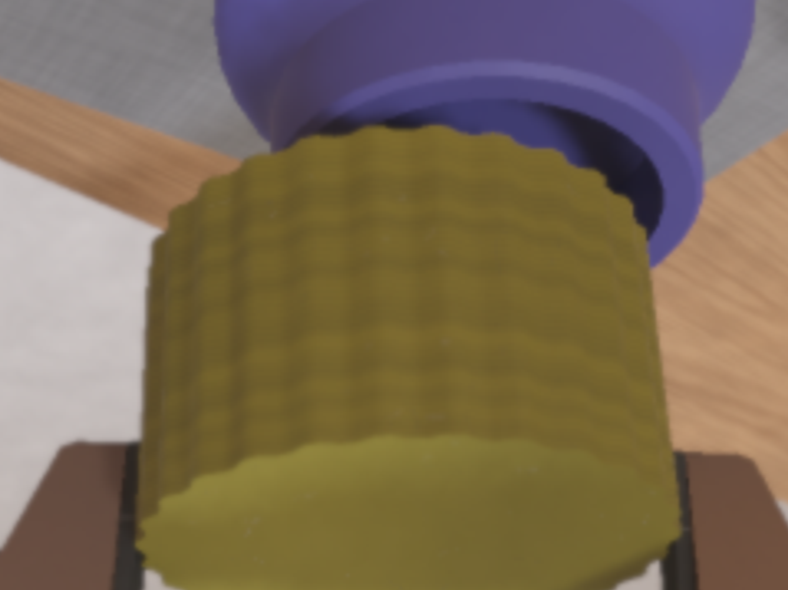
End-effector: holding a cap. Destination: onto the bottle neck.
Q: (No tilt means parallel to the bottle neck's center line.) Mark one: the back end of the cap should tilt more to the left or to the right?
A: left
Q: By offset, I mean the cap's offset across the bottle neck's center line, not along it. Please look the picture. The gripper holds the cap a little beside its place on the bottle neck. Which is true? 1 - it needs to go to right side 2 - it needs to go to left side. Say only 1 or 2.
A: 1
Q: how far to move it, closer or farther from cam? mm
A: closer, 3 mm
